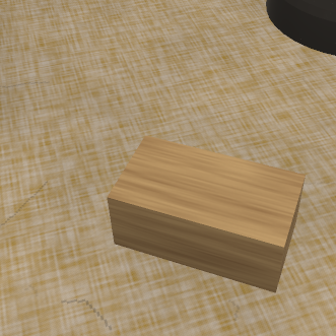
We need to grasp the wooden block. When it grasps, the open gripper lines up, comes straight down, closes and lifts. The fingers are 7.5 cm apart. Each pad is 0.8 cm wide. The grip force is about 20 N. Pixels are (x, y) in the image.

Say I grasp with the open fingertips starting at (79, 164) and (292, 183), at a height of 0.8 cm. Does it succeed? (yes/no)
no
